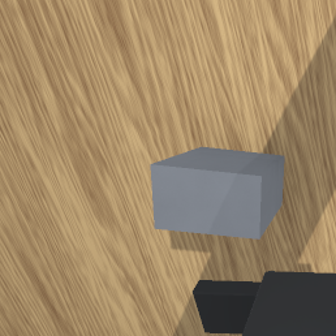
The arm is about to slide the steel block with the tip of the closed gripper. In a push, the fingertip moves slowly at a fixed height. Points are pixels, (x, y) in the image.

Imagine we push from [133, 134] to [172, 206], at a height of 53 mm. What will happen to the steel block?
It slides, and turns counterclockwise by about 15° (seen from above).
